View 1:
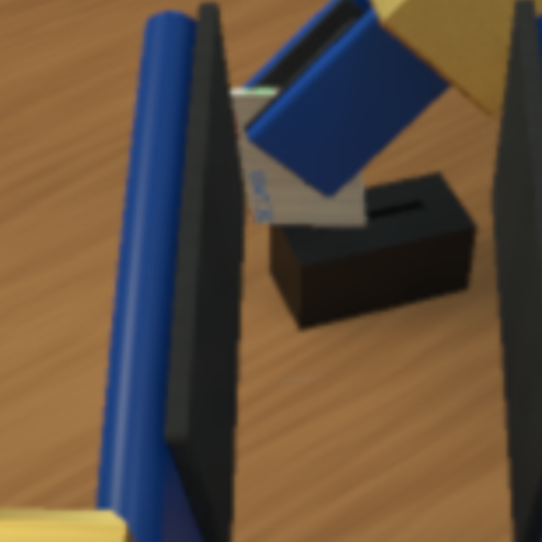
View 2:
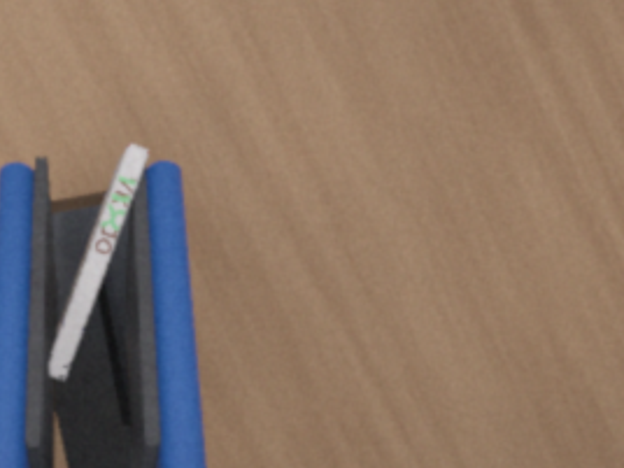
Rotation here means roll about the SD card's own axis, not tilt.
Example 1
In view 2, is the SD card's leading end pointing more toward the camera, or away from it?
Away
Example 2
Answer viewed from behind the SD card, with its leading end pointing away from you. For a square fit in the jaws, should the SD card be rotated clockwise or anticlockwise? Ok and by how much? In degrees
21° anticlockwise
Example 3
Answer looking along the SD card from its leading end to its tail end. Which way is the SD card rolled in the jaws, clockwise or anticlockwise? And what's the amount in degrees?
21° anticlockwise
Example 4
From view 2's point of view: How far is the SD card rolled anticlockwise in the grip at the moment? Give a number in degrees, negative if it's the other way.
-21
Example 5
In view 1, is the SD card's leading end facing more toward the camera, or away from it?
Away
